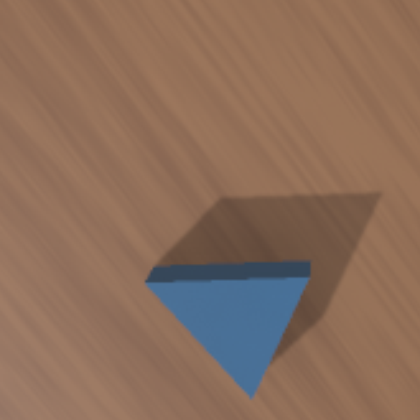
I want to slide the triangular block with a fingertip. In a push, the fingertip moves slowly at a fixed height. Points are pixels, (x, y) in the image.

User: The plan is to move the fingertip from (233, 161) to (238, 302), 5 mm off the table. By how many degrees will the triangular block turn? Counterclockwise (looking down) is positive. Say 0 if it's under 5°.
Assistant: 0
